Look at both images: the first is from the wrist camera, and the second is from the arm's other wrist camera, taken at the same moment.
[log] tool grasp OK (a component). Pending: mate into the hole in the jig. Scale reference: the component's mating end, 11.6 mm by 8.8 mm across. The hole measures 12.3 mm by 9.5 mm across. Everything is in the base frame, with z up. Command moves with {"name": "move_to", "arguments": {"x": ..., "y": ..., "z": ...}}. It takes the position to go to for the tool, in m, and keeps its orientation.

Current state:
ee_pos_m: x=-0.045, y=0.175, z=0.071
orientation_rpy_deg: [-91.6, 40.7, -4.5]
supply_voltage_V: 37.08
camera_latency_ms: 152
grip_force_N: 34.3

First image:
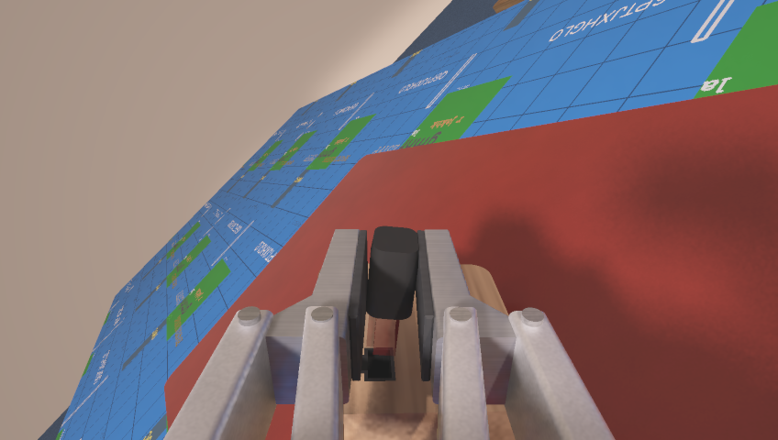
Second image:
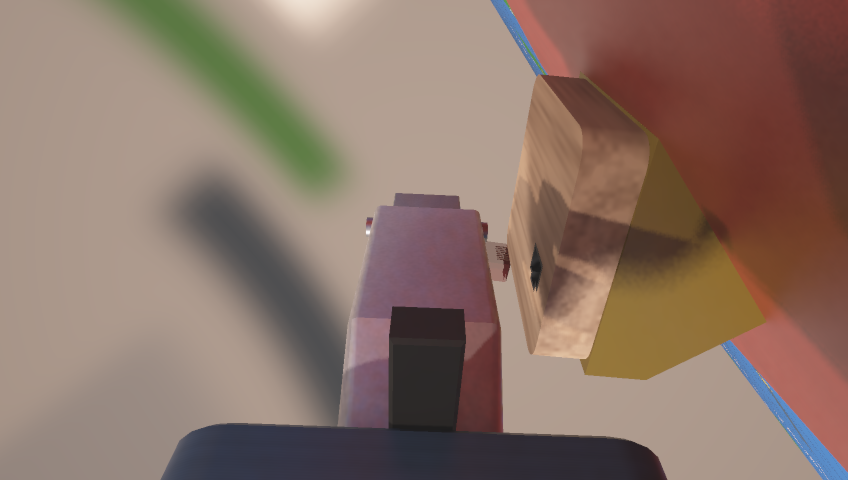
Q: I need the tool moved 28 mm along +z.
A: {"name": "move_to", "arguments": {"x": -0.045, "y": 0.175, "z": 0.099}}
